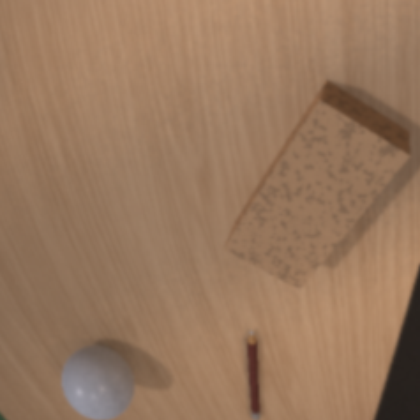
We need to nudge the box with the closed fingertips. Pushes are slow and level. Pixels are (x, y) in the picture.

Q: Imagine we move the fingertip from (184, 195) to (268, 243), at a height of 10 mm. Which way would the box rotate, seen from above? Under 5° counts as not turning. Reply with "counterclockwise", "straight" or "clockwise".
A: counterclockwise
